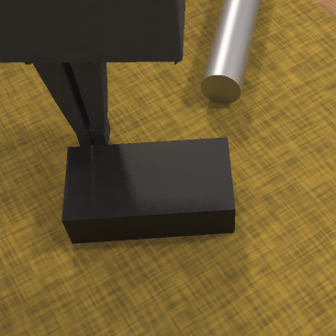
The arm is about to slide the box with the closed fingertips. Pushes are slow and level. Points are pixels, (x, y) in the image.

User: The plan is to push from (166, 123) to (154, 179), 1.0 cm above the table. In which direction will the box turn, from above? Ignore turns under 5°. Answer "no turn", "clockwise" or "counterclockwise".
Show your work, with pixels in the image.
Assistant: In the image, it goes mostly down.
The center of mass is at (150, 189). Projected to the push's height, it's at (151, 193).
The push's line passes through the center of mass.
Pushing down, through the center of mass, slides it with almost no turn.
Answer: no turn
